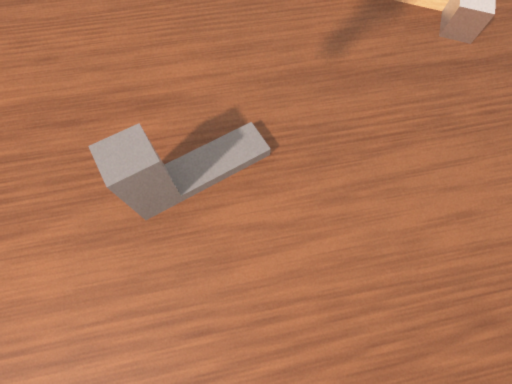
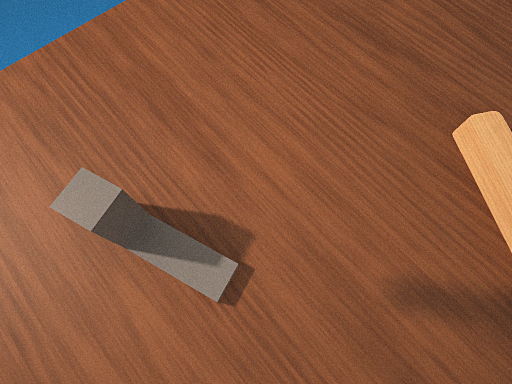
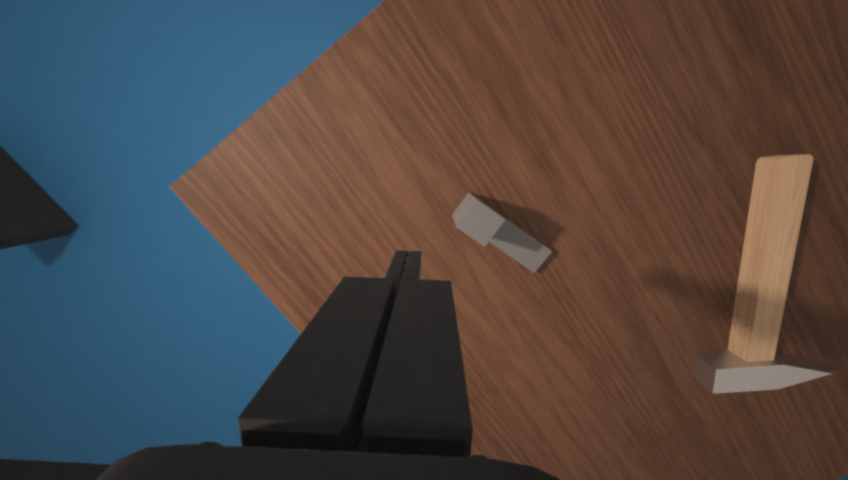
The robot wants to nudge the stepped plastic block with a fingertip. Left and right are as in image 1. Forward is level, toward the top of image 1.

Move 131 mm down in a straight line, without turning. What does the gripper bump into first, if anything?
Nothing
